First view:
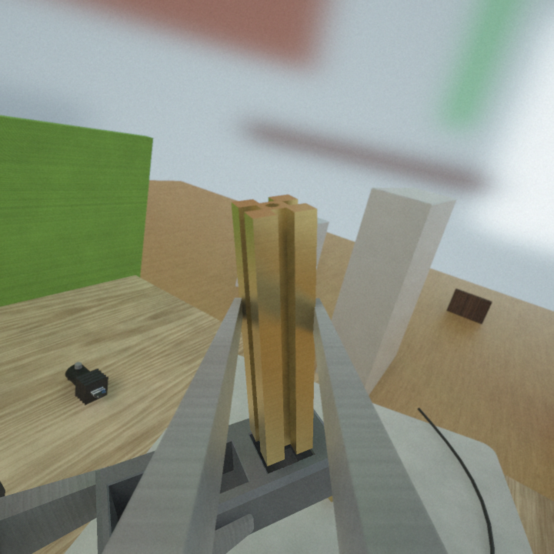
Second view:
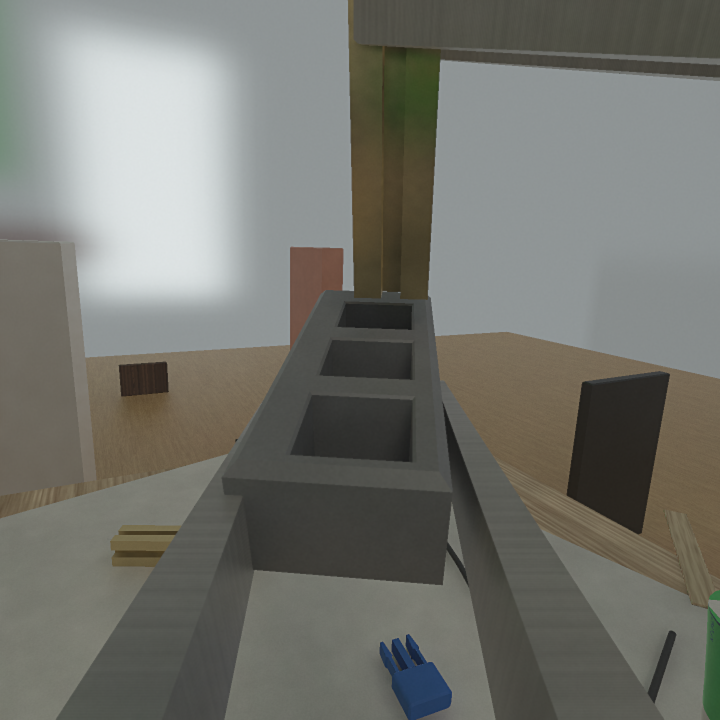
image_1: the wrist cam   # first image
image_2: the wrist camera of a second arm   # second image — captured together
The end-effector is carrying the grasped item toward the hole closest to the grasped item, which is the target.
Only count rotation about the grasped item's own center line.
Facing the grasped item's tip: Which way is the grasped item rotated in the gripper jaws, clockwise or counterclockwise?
clockwise

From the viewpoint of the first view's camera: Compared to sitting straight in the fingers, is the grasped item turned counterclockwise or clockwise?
counterclockwise
